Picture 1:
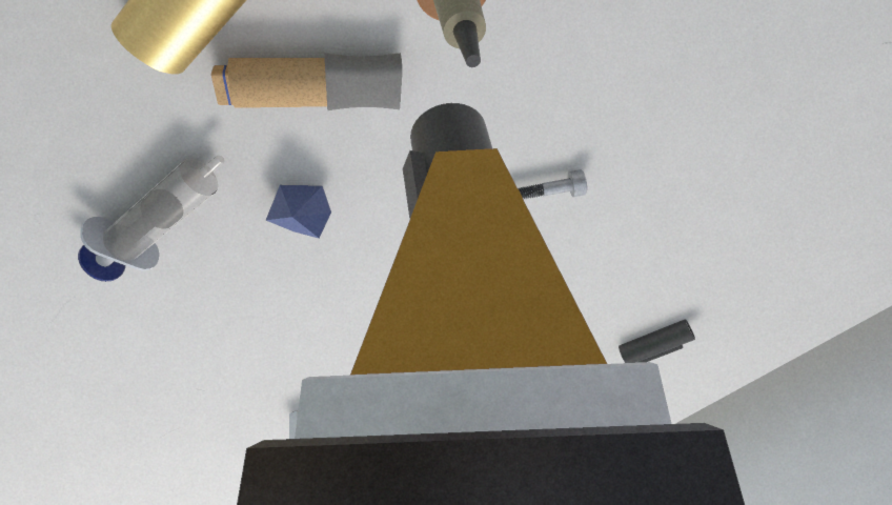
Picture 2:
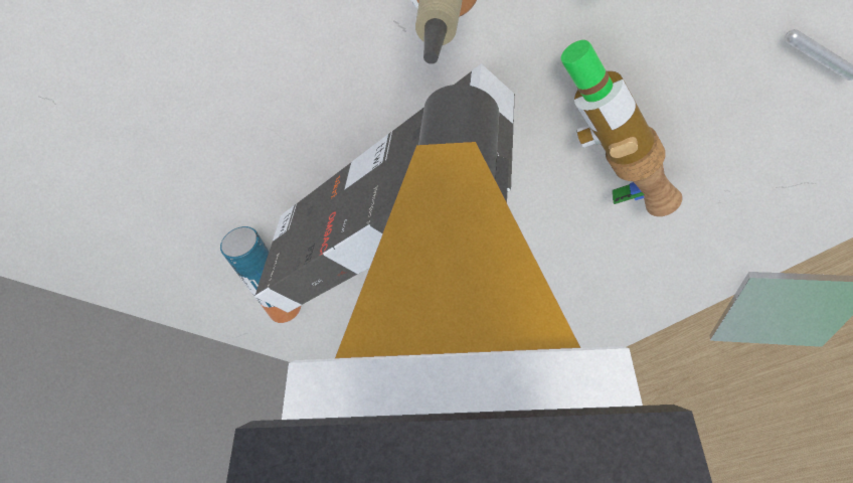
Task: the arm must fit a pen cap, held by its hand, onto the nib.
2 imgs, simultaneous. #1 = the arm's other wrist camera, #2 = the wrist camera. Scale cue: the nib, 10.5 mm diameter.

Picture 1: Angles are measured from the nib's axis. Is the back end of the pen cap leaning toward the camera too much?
Yes

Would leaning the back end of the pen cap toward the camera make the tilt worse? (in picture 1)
Yes
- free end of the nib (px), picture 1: (473, 61)
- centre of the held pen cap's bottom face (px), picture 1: (448, 133)
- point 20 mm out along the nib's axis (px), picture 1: (491, 127)
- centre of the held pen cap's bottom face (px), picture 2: (461, 111)
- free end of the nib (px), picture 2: (430, 58)
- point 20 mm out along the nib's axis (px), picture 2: (419, 121)
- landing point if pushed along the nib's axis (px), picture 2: (468, 52)
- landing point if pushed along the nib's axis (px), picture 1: (435, 72)

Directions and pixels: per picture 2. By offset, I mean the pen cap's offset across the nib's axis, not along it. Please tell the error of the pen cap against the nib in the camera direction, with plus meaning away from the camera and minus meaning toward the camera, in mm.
-3 mm
